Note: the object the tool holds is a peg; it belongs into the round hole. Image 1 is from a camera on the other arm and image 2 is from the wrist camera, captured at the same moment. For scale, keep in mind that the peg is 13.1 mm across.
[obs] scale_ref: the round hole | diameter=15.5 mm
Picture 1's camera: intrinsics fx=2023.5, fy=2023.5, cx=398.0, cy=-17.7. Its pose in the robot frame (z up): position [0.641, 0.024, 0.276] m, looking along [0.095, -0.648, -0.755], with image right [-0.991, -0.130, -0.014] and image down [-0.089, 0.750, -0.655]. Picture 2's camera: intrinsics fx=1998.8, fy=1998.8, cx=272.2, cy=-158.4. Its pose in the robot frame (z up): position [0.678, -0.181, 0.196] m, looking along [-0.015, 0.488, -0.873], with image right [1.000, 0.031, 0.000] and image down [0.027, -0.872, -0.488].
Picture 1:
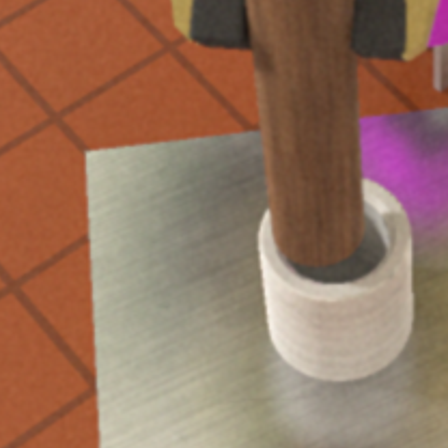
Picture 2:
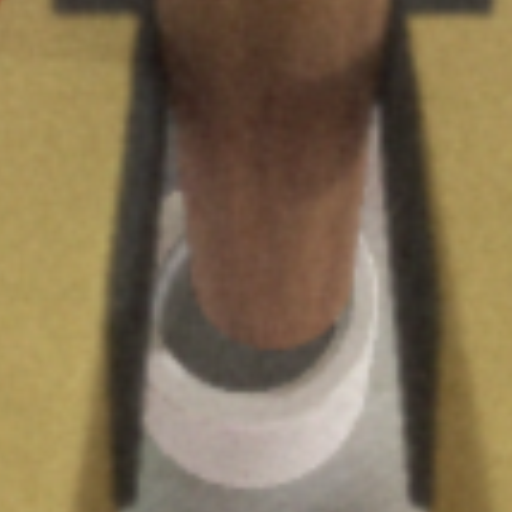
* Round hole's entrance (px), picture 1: (335, 234)
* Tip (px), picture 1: (318, 227)
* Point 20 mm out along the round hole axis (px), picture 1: (329, 151)
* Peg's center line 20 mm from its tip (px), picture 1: (311, 142)
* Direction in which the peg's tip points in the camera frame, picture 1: [0.01, 0.66, 0.76]
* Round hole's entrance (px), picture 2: (247, 295)
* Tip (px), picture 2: (272, 268)
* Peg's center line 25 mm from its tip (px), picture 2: (272, 159)
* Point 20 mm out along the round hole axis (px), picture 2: (243, 215)
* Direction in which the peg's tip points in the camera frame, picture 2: [0.00, 0.49, 0.87]
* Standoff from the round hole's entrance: 3.4 mm
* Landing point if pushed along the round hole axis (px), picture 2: (272, 280)
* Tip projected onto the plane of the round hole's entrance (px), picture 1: (319, 240)
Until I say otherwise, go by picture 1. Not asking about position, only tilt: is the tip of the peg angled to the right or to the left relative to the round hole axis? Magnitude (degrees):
0°
